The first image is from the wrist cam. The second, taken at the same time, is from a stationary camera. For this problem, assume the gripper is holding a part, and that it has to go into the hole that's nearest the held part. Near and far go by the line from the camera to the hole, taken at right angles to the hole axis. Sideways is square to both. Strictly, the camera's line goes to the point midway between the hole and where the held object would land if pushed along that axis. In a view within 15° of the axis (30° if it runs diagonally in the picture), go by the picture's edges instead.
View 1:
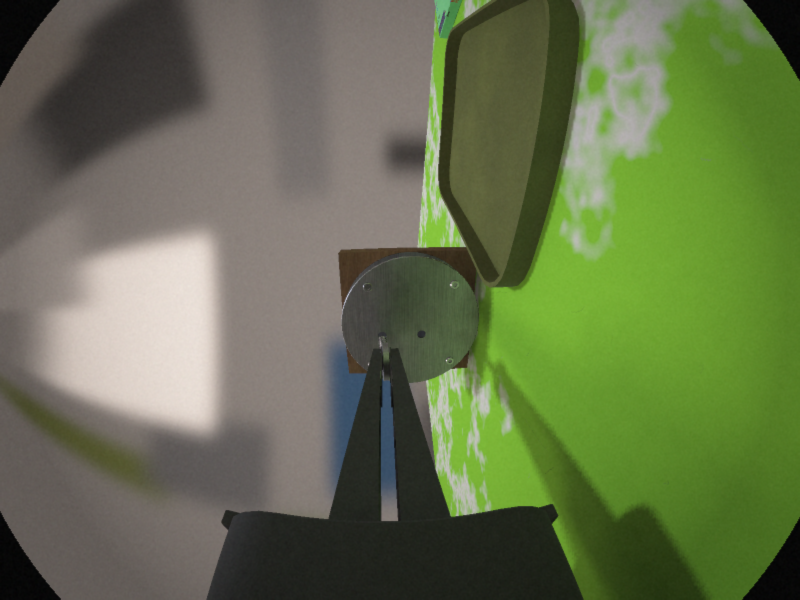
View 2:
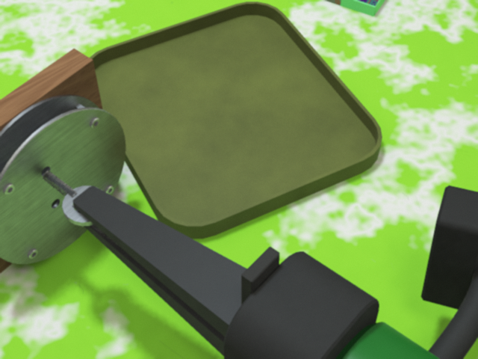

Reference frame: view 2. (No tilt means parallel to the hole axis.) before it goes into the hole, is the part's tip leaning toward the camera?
yes
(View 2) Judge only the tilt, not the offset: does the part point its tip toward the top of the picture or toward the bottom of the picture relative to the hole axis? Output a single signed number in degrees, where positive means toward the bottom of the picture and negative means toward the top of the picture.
-1
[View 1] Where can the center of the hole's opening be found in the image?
(382, 335)
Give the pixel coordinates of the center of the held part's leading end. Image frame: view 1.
(382, 339)
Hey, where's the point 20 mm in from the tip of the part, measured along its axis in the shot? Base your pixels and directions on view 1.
(384, 353)
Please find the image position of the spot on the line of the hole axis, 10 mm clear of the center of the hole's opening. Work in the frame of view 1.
(382, 342)
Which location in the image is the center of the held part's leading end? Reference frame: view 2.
(46, 175)
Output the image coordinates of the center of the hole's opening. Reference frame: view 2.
(45, 171)
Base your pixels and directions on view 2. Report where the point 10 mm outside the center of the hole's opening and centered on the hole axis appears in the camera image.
(58, 180)
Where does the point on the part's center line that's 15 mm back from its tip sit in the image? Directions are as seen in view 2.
(65, 190)
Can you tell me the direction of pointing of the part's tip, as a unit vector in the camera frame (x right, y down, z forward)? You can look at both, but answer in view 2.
[-0.77, -0.53, 0.36]
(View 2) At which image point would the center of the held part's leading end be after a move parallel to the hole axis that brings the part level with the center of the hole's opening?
(43, 173)
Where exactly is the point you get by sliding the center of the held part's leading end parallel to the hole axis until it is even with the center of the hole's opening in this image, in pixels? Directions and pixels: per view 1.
(382, 337)
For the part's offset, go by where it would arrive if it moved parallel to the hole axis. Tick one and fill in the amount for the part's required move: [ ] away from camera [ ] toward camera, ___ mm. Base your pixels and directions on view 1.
Toward camera, 1.6 mm
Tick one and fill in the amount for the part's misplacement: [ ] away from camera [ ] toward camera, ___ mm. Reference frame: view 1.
Away from camera, 1.6 mm
